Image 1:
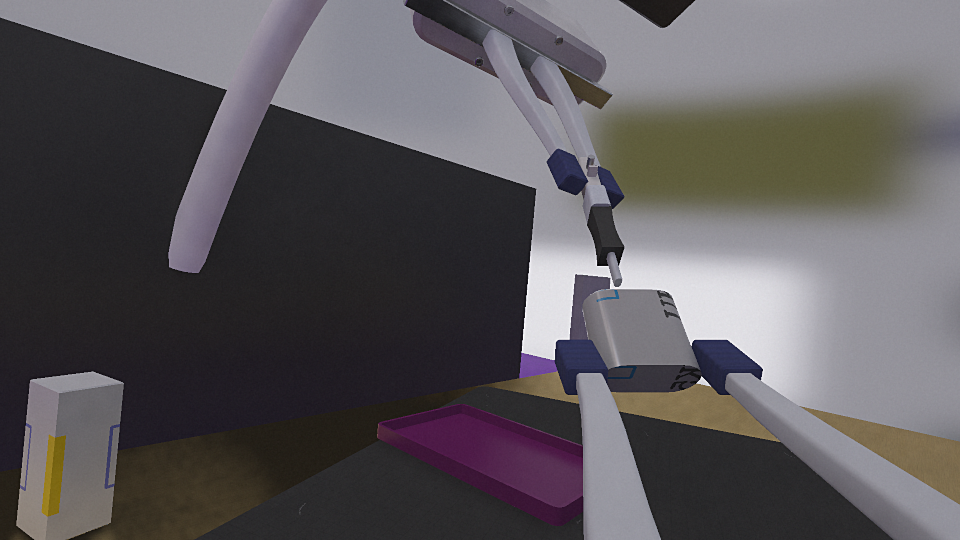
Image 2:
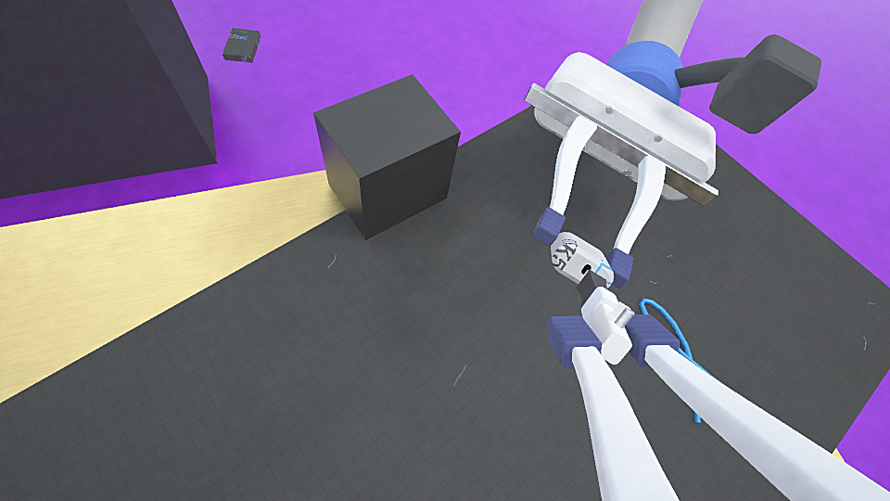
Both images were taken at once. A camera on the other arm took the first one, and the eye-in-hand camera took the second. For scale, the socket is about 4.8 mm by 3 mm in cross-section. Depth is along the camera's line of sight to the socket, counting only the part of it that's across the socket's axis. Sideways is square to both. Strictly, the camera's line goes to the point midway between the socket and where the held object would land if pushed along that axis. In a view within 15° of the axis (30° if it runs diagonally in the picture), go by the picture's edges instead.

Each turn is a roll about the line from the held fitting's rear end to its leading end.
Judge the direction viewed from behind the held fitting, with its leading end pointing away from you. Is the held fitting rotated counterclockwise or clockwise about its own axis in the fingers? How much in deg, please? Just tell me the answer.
31.1 degrees clockwise
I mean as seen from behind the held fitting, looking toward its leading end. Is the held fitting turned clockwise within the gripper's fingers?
yes
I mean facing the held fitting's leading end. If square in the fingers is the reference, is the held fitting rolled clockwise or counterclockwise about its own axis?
counterclockwise
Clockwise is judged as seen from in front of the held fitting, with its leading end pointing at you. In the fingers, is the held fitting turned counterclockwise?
yes
